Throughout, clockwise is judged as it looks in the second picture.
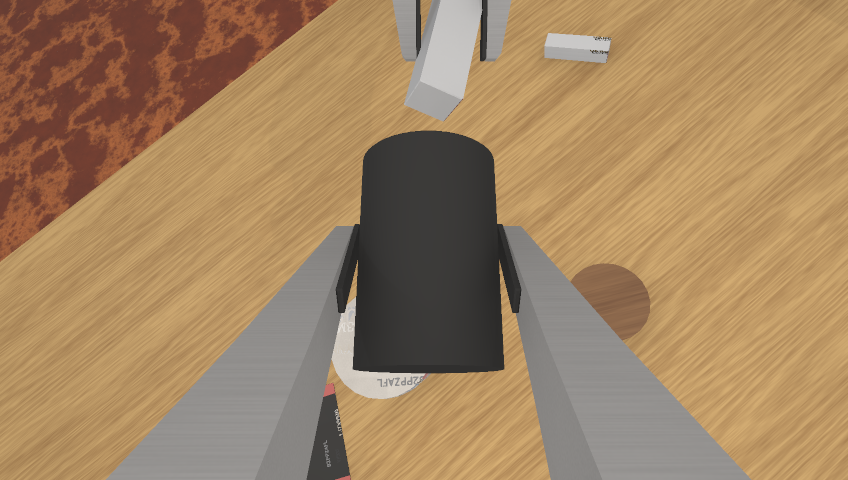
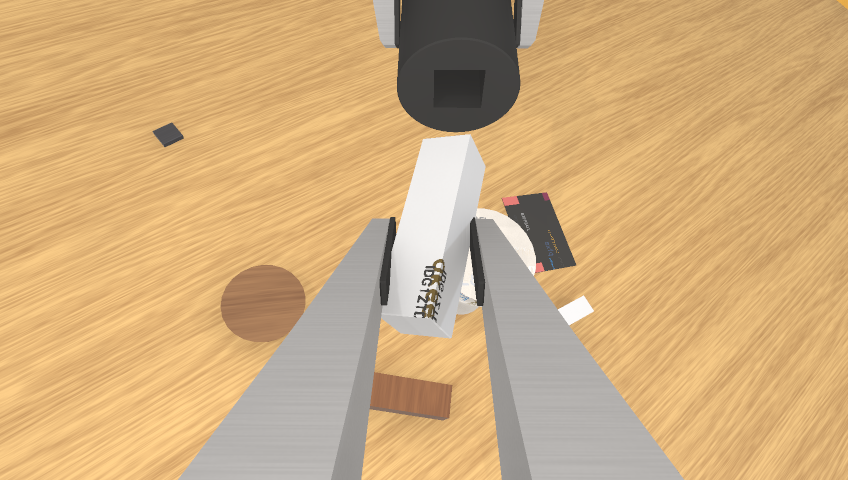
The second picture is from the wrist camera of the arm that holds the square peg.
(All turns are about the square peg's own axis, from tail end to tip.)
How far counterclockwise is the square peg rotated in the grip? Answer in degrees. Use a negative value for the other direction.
23

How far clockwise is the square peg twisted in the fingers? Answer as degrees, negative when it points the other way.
-23
